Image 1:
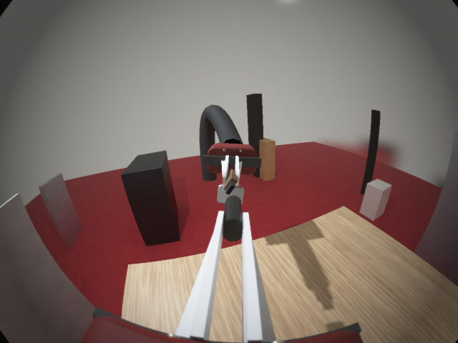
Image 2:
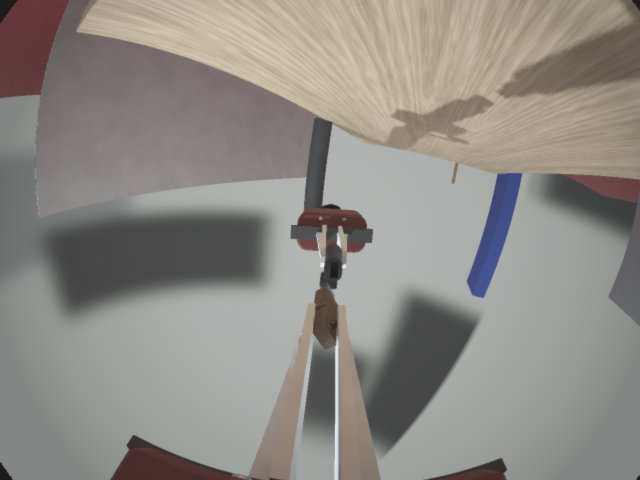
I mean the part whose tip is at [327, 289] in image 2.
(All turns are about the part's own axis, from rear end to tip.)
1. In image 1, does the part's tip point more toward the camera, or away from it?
Toward
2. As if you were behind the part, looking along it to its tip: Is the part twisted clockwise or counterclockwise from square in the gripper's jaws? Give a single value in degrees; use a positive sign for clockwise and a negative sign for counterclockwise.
-31
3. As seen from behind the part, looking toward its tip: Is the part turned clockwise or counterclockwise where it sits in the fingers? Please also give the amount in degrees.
Counterclockwise, 31°
